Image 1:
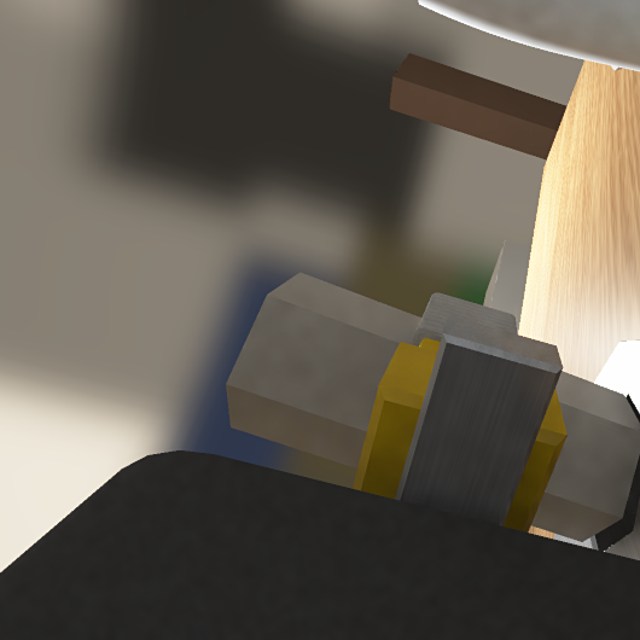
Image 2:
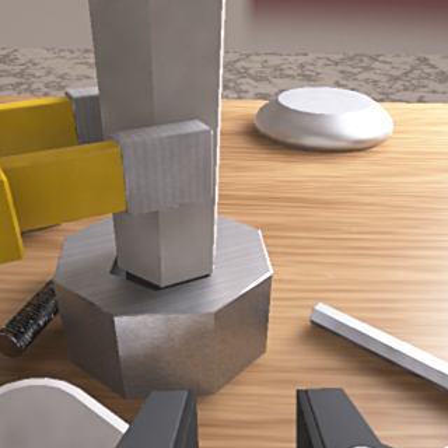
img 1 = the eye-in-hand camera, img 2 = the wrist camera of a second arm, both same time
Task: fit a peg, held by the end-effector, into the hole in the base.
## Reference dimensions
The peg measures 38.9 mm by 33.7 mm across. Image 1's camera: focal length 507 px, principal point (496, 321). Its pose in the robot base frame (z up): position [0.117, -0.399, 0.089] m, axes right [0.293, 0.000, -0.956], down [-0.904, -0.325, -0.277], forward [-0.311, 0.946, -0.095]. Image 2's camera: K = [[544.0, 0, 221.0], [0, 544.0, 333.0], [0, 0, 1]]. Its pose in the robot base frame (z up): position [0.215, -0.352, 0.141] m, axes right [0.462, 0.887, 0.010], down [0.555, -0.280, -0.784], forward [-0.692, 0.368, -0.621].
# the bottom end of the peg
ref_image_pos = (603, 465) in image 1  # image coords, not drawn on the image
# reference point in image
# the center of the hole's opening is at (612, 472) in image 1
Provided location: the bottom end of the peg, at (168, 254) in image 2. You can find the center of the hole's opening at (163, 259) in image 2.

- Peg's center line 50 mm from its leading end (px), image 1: (420, 401)
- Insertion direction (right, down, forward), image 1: [0.96, 0.28, 0.10]
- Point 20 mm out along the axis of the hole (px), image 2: (160, 209)
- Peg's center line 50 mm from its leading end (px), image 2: (164, 118)
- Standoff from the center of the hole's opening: 1.9 mm
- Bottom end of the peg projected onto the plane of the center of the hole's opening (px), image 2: (168, 258)
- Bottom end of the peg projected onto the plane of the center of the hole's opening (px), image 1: (610, 467)
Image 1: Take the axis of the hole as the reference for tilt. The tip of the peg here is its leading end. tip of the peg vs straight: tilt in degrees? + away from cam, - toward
+4°
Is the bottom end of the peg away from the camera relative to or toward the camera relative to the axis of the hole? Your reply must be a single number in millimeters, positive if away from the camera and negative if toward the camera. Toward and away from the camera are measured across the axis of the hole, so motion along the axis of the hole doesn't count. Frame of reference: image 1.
1.8
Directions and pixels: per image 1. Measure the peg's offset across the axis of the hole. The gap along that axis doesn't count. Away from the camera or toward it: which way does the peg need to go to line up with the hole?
toward
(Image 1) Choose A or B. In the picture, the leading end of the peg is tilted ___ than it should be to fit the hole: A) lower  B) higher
A
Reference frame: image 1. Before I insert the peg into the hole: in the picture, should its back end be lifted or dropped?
Dropped
